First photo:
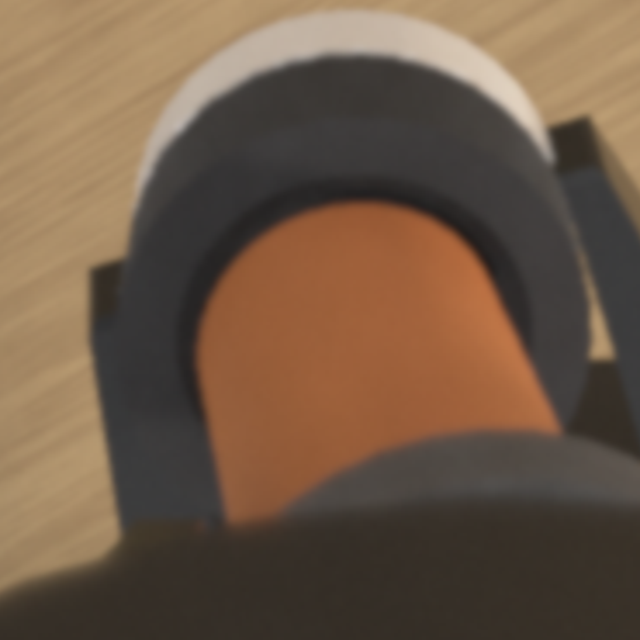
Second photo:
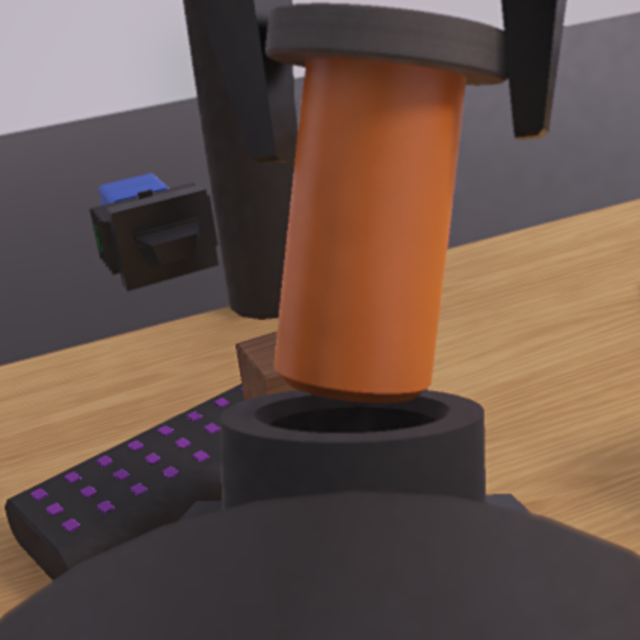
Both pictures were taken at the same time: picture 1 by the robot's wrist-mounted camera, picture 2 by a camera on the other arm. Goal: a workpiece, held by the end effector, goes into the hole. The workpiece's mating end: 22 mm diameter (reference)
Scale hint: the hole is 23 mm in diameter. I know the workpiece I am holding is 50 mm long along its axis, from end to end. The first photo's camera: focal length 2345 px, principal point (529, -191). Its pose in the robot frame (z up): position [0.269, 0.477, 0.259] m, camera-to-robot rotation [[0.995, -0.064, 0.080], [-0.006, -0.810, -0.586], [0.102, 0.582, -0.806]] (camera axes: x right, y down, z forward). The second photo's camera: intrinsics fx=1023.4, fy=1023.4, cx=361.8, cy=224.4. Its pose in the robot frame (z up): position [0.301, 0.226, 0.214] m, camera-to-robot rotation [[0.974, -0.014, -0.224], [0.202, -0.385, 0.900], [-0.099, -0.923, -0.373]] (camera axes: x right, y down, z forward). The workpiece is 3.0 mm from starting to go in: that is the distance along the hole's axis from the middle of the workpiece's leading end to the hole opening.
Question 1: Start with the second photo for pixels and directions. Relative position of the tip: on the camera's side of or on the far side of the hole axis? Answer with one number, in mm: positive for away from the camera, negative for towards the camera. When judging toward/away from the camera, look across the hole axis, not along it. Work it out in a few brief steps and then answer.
The second photo: tip at (351, 385), hole at (352, 410)
The first photo: tip at (346, 333), hole at (355, 340)
Let g be the gap along the axis, d the offset away from the second photo's camera, and s the offset to the right in the second photo
s ≈ -0.1 mm
In the second photo it looks 3.4 mm out along the axis: 0.98 g + 0.21 d = 3.4
In the first photo it looks -0.6 mm out along the axis: 0.46 g - 0.86 d - 0.23 s = -0.6
Solving: g = 3.0 mm, d = 2.3 mm
Answer: 2.3
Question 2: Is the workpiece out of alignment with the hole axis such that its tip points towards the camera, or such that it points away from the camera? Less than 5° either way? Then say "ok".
ok
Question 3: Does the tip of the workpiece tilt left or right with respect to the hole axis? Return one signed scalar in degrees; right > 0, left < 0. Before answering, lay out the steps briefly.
Tip at (351, 385)
30 mm back along its center line: (375, 170)
If it were straight, that would be at (346, 169)
The difference has a component of 28.0 px right
At about 7.27 px/mm, that's 28.0 / 7.27 = 3.9 mm
Its tail end leans asin(3.9 / 30) = 7° that way, so its tip points left
Answer: -7
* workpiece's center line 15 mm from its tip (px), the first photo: (380, 434)
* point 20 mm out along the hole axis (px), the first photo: (362, 481)
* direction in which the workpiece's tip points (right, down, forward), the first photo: [-0.23, -0.25, 0.94]
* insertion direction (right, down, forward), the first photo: [-0.09, -0.26, 0.96]
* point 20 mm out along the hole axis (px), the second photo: (349, 264)
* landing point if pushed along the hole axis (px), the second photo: (351, 407)
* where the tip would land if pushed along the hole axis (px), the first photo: (346, 314)
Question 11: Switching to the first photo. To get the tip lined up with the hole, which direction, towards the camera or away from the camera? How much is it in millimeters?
2.2 mm away
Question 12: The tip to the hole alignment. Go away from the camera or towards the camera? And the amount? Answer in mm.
2.2 mm away
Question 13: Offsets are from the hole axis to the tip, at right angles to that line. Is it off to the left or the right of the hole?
left
